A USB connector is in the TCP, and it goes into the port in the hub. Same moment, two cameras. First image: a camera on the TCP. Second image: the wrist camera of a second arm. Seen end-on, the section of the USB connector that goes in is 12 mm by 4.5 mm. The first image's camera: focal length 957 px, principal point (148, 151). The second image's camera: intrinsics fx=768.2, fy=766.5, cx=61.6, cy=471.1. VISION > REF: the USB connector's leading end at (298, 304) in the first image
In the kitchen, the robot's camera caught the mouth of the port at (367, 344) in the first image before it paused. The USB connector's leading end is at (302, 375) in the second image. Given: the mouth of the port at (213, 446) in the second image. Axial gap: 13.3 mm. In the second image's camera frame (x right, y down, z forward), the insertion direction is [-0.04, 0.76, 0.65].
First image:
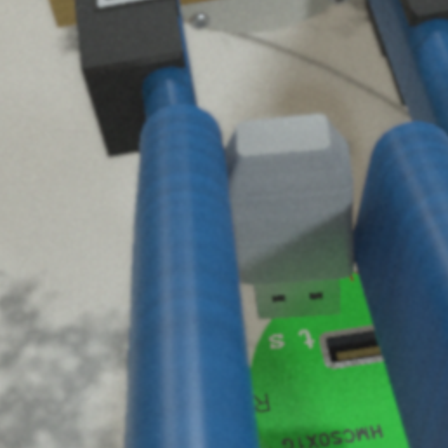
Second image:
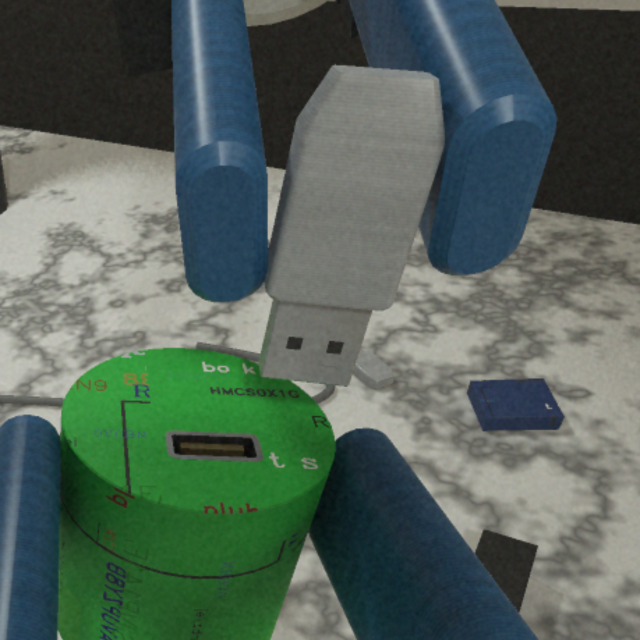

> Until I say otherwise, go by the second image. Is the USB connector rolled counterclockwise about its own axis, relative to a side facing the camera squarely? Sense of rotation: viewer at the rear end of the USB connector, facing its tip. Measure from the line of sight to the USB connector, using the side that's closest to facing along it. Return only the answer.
yes
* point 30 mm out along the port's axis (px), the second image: (253, 259)
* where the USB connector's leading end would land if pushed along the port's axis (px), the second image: (281, 448)
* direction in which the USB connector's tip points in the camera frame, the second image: [-0.05, 0.81, 0.59]

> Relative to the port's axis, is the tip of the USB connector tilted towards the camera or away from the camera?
towards

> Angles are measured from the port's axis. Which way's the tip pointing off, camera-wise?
Toward the camera.
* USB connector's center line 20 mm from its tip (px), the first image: (290, 224)
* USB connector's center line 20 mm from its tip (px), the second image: (340, 233)
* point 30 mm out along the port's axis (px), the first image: (366, 218)
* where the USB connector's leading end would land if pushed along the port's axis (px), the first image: (302, 354)
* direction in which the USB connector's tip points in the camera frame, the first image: [0.17, 0.65, 0.75]

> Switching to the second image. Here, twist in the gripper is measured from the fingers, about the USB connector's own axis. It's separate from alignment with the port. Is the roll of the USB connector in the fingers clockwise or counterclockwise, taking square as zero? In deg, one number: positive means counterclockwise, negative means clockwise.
0

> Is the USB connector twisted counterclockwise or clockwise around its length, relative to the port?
clockwise

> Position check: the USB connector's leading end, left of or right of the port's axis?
right

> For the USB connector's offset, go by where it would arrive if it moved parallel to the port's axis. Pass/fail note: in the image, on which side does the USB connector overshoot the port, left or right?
Right

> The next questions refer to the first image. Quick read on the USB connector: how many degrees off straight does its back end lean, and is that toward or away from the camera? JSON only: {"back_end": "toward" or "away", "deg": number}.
{"back_end": "toward", "deg": 5}
